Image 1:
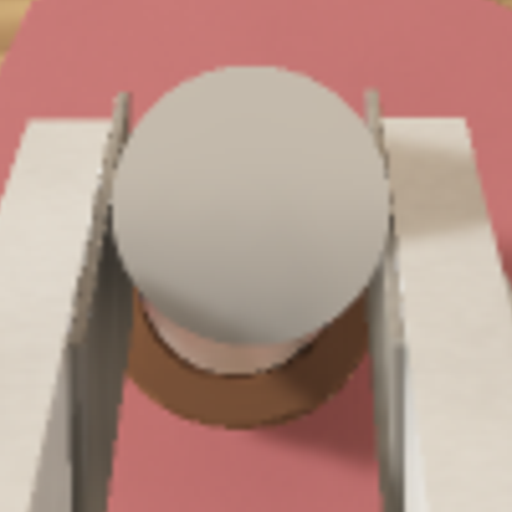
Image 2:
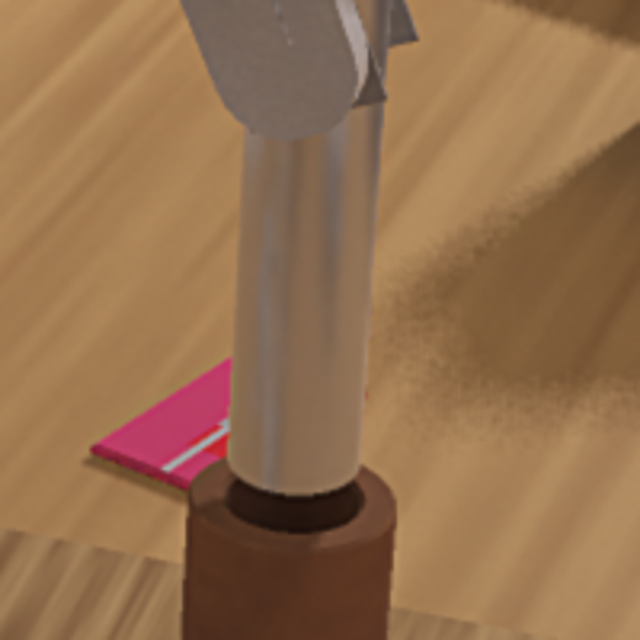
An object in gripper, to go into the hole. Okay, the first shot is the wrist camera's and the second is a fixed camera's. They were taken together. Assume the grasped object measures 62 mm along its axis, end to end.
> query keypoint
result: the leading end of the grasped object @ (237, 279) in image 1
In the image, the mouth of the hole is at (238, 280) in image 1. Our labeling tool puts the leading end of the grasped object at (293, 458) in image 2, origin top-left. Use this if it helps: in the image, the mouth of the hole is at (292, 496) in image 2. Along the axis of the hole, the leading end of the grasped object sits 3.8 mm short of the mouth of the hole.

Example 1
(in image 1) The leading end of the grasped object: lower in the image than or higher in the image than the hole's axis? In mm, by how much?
0.1 mm lower

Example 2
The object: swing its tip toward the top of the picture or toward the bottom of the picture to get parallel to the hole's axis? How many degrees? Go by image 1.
0.1° up

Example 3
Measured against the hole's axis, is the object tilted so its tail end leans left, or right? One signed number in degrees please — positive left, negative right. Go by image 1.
-2.1
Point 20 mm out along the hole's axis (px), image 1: (229, 263)
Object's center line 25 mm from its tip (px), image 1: (241, 256)
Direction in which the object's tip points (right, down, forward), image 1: [-0.03, 0.21, 0.98]
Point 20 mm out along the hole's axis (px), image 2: (305, 296)
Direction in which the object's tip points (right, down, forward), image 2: [0.01, 0.87, 0.49]
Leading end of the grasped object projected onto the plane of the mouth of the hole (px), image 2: (291, 496)
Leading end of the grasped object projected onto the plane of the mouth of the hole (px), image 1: (238, 282)

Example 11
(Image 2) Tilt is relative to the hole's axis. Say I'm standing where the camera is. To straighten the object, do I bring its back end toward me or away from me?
Away
